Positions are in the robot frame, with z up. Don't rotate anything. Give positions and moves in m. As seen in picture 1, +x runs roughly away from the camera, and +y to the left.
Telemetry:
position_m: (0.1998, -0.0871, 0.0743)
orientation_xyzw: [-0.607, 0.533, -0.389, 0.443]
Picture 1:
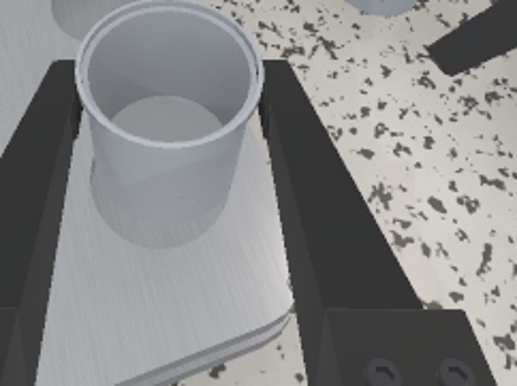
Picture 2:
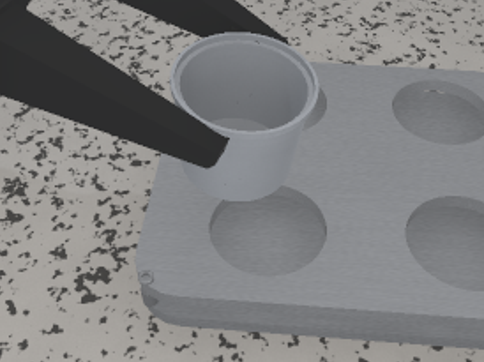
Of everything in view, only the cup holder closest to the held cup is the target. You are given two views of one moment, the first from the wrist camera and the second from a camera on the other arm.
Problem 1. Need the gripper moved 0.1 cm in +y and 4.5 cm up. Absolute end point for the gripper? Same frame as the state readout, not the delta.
(0.1998, -0.0861, 0.1193)

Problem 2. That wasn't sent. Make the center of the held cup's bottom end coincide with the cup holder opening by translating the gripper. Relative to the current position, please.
(0.0102, 0.0031, -0.0309)
